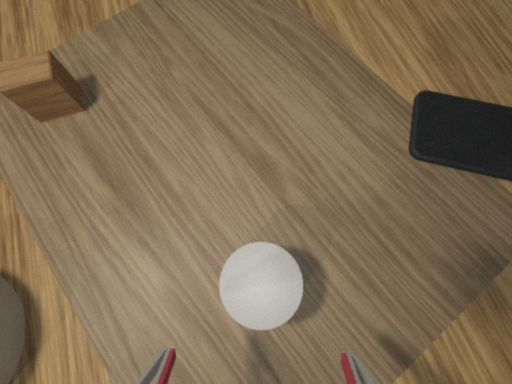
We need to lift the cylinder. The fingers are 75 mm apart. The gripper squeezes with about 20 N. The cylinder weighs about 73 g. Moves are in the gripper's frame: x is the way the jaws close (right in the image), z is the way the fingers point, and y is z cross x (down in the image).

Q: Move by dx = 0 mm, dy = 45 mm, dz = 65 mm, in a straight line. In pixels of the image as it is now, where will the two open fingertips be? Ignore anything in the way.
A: (206, 328) and (310, 330)

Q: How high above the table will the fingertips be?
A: -5 mm

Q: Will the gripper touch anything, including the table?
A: Yes

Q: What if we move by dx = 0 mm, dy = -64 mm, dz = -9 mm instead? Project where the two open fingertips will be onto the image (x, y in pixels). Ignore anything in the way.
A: (157, 232) and (364, 237)

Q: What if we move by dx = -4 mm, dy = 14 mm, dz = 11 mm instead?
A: (175, 355) and (323, 359)

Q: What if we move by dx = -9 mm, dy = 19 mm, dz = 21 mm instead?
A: (173, 348) and (311, 352)

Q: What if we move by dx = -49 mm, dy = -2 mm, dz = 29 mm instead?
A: (103, 304) and (238, 307)

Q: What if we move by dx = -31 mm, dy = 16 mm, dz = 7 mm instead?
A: (119, 365) and (270, 369)

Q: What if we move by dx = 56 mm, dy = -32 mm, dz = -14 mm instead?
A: (307, 320) and (510, 325)

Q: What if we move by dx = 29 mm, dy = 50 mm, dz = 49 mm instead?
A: (246, 351) and (358, 354)
